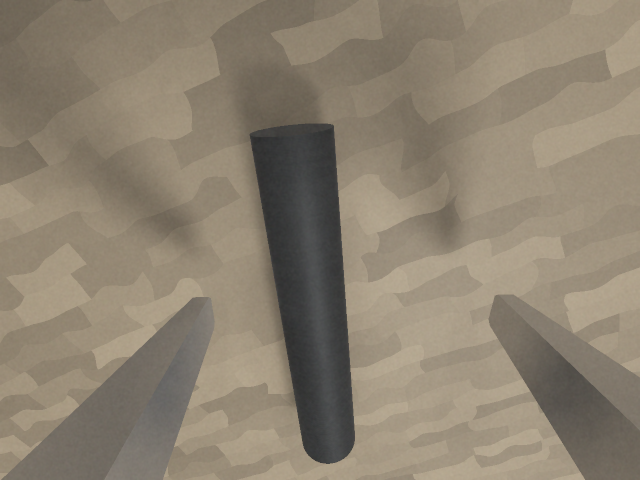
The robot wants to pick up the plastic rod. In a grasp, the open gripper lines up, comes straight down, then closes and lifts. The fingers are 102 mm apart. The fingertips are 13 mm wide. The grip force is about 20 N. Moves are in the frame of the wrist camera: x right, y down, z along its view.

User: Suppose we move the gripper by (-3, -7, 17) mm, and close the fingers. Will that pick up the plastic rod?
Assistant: Yes

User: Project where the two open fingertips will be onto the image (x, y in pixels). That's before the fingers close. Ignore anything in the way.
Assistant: (219, 284) and (464, 282)
